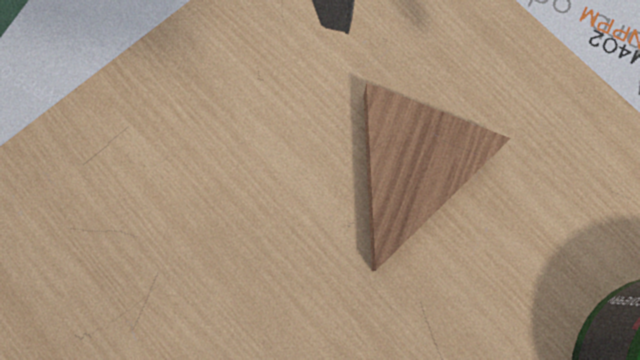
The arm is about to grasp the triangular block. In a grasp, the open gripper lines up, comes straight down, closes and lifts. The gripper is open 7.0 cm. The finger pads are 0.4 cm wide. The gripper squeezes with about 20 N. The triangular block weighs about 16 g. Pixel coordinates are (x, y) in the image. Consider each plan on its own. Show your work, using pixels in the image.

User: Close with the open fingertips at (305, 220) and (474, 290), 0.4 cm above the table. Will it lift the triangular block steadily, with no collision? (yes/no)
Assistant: Way in: clear.
The fingers overlap it by 0.9 cm from their tips.
Width at the pads: 0.8 cm
Once gripped, the pads press on it about 25° from head-on.
Weight: about 16 g
Center of mass: (414, 165), 3.7 cm horizontally from the middle of where it's gripped
The pads can hold that.
Answer: yes

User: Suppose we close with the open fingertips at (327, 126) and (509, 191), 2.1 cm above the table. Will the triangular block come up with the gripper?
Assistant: Way in: clear.
Between the pads: nothing. They close 0.8 cm short of it.
Answer: No
